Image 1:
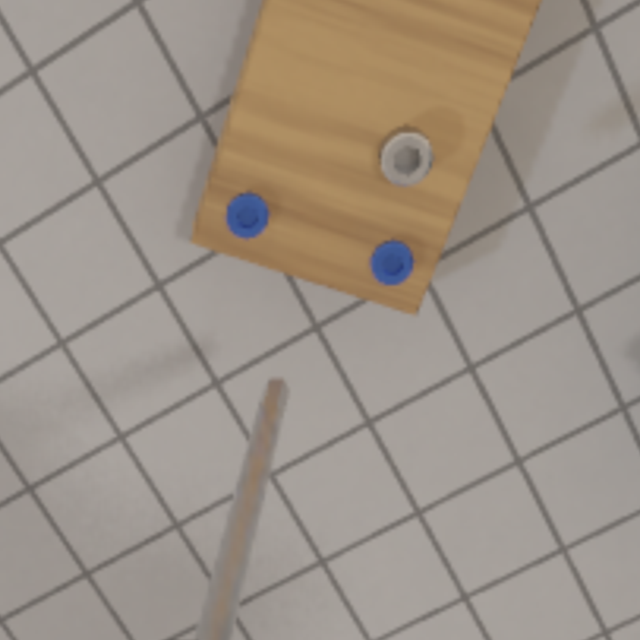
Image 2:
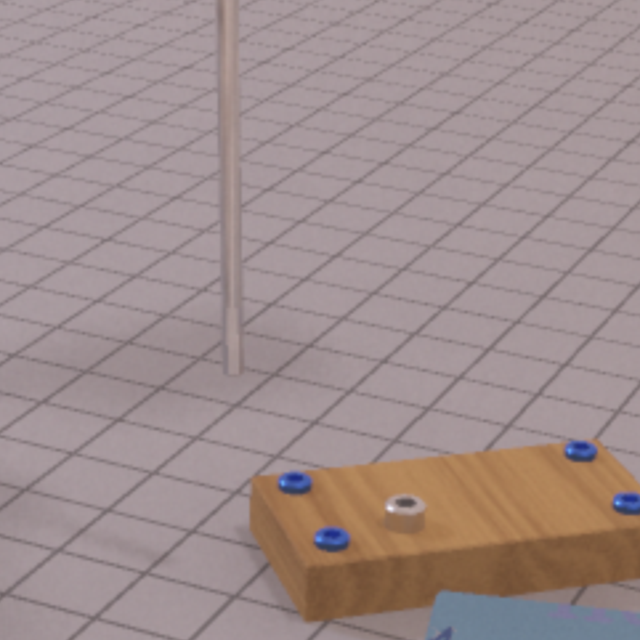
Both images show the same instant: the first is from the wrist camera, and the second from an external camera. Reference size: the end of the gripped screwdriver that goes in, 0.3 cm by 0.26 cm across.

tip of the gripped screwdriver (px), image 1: x=276, y=389
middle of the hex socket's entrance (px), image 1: x=407, y=160
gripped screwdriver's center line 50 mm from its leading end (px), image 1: x=231, y=565
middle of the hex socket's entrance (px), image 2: x=405, y=502
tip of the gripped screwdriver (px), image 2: x=233, y=374
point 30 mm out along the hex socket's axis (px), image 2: x=416, y=309
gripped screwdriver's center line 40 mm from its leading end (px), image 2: x=228, y=83
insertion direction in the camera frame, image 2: [-0.04, 0.83, 0.55]
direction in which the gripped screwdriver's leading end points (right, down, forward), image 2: [-0.01, 0.89, 0.46]
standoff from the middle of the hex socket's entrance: 19.3 mm
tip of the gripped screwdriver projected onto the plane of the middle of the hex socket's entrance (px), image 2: x=232, y=496
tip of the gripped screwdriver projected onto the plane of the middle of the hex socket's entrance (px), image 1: x=273, y=334

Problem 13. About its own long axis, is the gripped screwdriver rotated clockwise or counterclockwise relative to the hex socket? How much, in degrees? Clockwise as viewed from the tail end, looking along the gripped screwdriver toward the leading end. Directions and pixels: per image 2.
Unclear from this view: probably between 8° clockwise and 21° counterclockwise. I'd look again from closer, or from another side.

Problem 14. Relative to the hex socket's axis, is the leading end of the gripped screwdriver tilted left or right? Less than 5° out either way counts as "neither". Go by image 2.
neither

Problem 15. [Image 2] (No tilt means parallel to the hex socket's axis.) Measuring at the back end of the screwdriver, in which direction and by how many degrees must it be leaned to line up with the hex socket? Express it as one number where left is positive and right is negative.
-2°

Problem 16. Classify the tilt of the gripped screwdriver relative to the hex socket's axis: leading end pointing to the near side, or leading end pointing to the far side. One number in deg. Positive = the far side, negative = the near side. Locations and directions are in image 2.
-6
